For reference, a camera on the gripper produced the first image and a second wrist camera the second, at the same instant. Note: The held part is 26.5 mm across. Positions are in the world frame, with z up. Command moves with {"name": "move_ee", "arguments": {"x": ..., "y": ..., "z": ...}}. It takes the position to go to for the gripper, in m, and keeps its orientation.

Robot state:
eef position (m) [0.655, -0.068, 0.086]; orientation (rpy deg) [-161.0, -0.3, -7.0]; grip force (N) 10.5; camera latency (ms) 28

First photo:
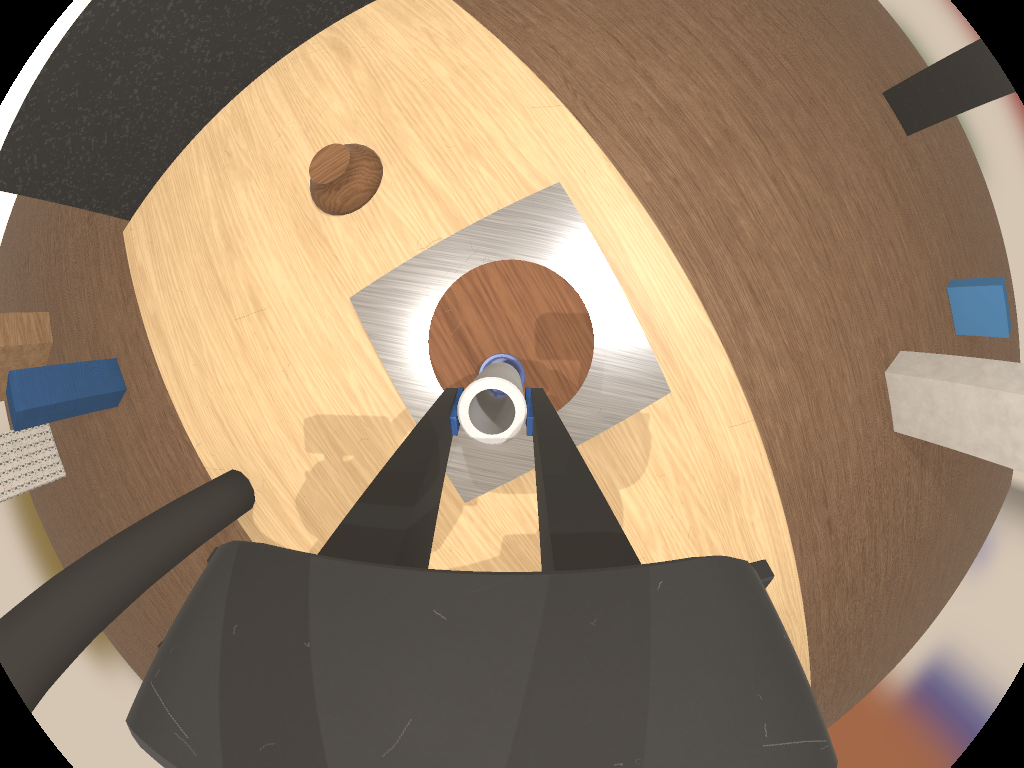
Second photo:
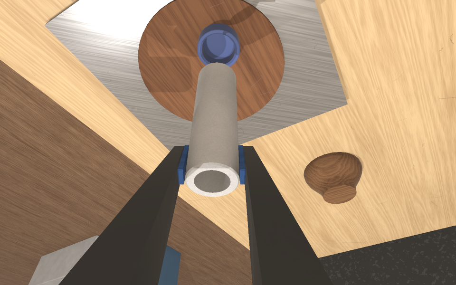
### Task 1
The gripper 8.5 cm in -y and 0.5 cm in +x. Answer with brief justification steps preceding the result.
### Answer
Now at [0.655, -0.068, 0.086]
Move by [0.005, -0.085, 0.000]
x: 0.655 + 0.005 = 0.660
y: -0.068 - 0.085 = -0.153
z: 0.086 + 0.000 = 0.086
=> {"name": "move_ee", "arguments": {"x": 0.660, "y": -0.153, "z": 0.086}}
